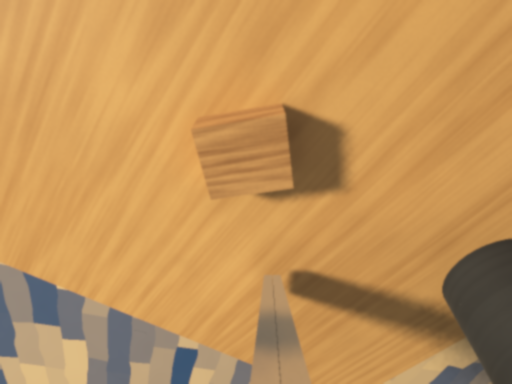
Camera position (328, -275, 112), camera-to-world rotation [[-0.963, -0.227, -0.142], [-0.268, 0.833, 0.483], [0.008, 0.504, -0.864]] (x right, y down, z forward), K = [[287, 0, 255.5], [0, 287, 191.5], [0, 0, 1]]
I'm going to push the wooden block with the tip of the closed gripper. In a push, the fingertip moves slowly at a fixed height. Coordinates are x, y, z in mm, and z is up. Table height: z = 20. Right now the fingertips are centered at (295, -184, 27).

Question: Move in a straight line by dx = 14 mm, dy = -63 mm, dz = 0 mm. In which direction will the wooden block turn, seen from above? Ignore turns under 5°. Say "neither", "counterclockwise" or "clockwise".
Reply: counterclockwise

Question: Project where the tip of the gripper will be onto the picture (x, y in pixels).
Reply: (287, 140)

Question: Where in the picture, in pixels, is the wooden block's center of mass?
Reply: (245, 152)

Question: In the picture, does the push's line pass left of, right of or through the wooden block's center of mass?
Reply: Right of it

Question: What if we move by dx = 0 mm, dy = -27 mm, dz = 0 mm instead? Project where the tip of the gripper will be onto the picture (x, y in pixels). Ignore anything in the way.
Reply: (292, 238)
